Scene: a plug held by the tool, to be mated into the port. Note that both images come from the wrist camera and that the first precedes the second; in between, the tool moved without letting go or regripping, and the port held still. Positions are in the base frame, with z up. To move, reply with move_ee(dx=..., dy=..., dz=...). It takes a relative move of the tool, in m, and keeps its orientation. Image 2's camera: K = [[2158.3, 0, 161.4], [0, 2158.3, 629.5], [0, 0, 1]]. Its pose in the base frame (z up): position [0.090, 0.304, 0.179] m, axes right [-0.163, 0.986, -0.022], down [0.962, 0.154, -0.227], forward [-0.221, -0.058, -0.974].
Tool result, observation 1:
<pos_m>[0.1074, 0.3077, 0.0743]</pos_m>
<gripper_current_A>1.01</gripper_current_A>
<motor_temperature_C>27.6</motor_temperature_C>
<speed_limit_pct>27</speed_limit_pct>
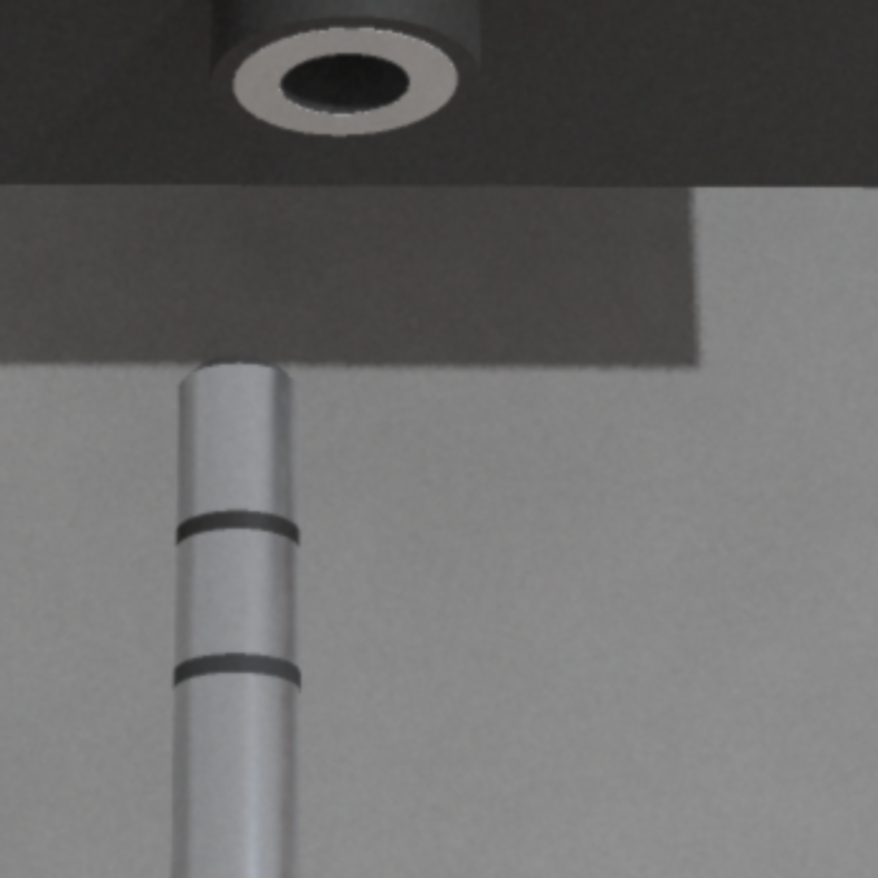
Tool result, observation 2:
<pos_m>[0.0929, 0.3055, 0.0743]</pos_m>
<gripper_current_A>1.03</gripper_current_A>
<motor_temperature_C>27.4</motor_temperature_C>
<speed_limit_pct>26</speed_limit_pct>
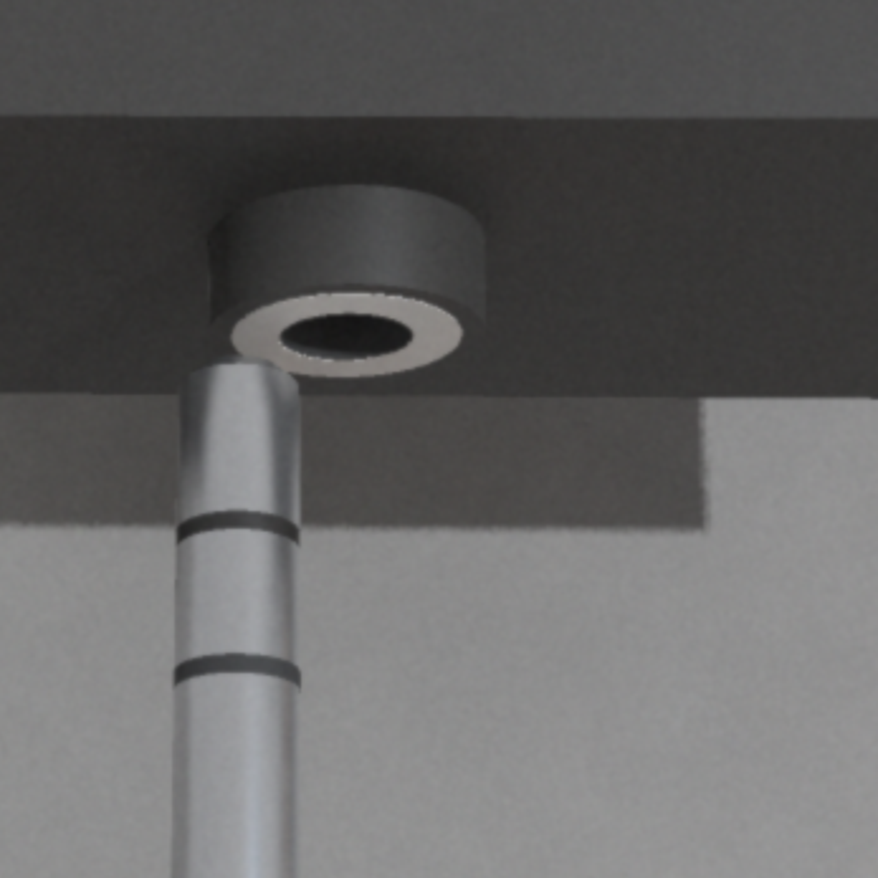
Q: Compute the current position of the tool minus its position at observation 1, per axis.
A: [-0.0145, -0.0022, 0.0000]

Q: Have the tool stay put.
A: move_ee(dx=0.0000, dy=0.0000, dz=0.0000)

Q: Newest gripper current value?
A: 1.03 A
